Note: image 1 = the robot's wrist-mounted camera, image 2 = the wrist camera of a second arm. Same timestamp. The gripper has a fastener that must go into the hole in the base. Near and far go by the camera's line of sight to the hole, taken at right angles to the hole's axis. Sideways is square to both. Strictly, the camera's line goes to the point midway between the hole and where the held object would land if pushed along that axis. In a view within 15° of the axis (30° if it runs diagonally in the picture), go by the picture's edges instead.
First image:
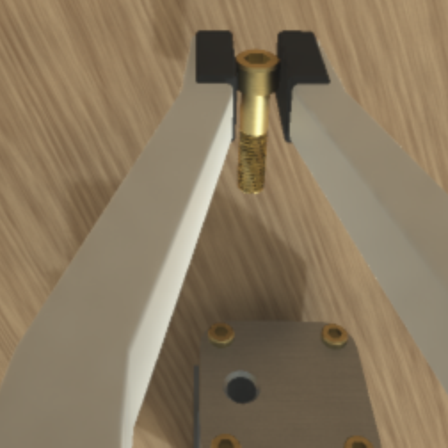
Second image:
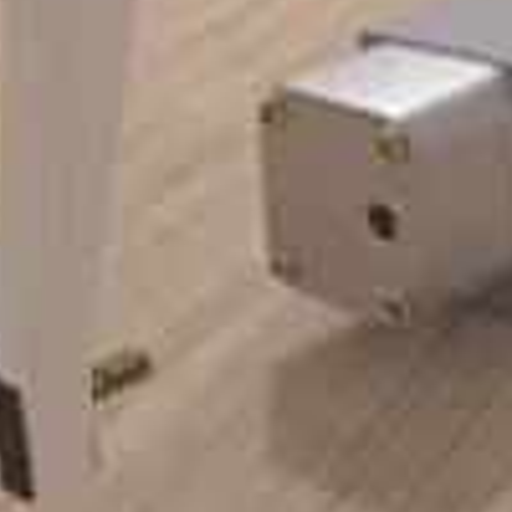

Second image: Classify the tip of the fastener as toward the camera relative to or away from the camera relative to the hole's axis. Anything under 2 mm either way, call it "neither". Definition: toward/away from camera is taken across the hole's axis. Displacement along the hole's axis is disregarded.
Away
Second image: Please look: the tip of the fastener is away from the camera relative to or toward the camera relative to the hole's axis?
Away
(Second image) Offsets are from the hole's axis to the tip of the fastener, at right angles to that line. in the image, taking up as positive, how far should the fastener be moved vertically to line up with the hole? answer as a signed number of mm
+4 mm
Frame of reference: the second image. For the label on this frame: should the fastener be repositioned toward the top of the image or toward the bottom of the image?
Top
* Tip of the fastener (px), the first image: [250, 185]
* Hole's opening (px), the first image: [241, 387]
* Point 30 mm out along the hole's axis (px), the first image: [246, 294]
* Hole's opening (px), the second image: [379, 224]
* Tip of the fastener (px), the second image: [143, 362]
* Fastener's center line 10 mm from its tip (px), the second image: [95, 384]
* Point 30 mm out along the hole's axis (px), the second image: [257, 281]
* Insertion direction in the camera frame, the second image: [0.74, -0.21, 0.64]
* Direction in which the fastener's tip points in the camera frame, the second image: [0.74, -0.21, 0.64]
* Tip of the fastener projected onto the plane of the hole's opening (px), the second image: [379, 250]
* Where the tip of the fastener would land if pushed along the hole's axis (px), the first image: [241, 369]
